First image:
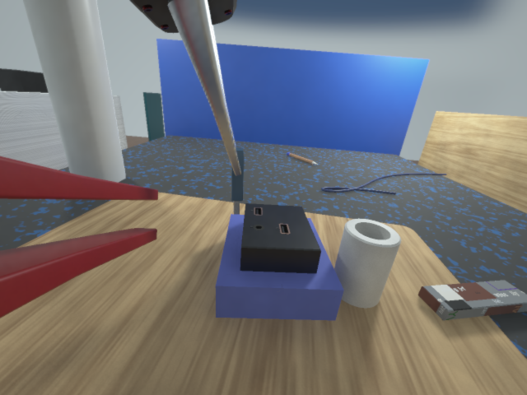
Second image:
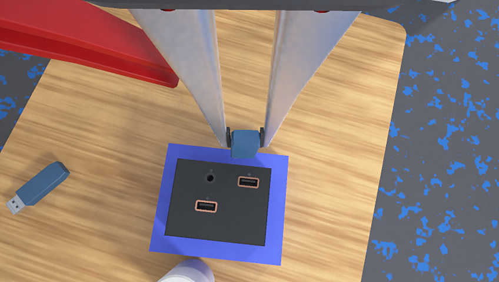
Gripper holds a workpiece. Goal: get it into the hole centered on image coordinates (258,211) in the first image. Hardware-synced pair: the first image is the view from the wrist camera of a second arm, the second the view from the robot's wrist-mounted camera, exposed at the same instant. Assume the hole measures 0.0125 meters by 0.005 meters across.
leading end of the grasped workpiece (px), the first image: (236, 211)
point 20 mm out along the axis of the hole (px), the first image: (260, 189)
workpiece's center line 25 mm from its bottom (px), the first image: (237, 181)
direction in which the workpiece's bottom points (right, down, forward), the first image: [-0.06, 0.94, 0.34]
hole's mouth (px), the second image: (248, 182)
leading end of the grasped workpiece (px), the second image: (241, 155)
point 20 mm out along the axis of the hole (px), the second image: (248, 179)
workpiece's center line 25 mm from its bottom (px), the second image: (243, 147)
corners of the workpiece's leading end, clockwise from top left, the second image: (233, 151), (250, 152), (250, 158), (233, 158)
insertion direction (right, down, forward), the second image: [-0.02, 0.24, 0.97]
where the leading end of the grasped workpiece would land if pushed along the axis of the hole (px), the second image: (241, 155)
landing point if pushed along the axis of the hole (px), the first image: (236, 213)
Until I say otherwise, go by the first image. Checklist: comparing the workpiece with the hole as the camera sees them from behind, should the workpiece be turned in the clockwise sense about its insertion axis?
Yes
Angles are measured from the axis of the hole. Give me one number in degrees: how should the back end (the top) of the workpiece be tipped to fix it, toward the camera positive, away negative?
+3°
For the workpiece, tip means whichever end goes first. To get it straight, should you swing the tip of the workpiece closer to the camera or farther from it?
farther
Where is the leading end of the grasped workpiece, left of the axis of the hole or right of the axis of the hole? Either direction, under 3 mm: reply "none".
left
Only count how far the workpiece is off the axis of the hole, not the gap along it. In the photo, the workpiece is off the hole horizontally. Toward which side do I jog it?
The right side
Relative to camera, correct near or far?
Far
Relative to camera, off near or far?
Near
